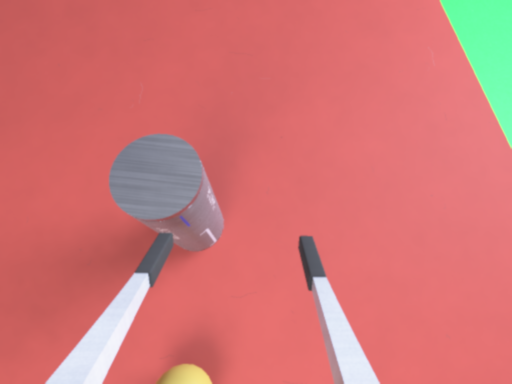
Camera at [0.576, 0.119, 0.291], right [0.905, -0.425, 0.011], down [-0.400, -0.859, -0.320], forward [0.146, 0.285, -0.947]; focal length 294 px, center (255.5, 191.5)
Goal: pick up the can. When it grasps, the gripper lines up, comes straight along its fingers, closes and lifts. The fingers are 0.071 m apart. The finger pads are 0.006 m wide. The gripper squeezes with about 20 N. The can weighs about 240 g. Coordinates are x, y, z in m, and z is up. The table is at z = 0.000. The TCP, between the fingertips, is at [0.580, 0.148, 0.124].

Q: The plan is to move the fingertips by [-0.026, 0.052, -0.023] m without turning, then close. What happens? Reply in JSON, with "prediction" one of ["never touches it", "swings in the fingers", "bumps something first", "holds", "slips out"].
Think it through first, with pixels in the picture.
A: Open fingertips: [119, 191] and [224, 194]
Their height above the table: 0.101 m
Way in: clear.
The fingers overlap it by 0.042 m from their tips.
Width at the pads: 0.052 m
Once gripped, the pads press on it head-on.
Weight: about 240 g
Center of mass: [182, 206]
The pads can hold that.
Answer: {"prediction": "holds"}

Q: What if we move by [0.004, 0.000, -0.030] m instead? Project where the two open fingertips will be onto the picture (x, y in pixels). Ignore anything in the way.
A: [191, 244] and [297, 247]

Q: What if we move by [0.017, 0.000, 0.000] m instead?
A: [201, 226] and [324, 229]
